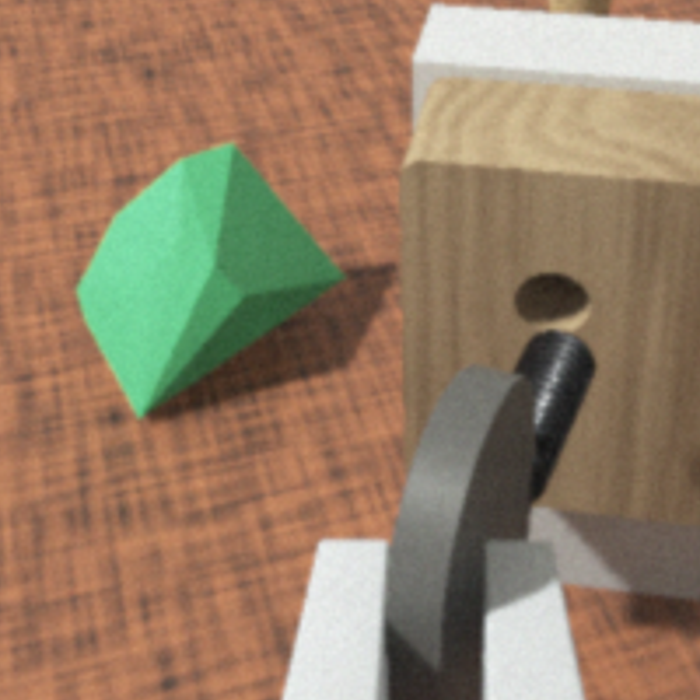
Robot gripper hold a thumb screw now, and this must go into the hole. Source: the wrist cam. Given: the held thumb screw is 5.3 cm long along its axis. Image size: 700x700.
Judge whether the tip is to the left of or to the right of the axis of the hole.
right
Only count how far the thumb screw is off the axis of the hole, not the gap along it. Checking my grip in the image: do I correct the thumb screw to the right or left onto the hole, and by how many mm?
Left, 2.0 mm
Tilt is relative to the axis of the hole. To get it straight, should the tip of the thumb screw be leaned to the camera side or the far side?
Lean it 3° to the camera side.
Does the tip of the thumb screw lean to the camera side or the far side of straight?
It leans to the far side, by 3°.
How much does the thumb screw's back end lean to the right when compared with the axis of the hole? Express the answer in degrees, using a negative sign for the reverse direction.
-12
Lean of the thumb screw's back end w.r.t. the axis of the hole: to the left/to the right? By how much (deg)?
left, 12°
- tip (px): (560, 359)
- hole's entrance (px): (552, 303)
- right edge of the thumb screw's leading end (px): (596, 369)
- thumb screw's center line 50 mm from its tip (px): (422, 653)
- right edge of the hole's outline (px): (590, 308)
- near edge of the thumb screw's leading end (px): (564, 329)
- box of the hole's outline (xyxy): [514, 272, 590, 333]
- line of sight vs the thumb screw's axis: 40°
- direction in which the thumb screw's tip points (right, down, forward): [0.34, -0.42, 0.84]
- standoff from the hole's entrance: 11.1 mm
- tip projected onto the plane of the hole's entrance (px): (567, 305)
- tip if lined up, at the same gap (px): (545, 356)
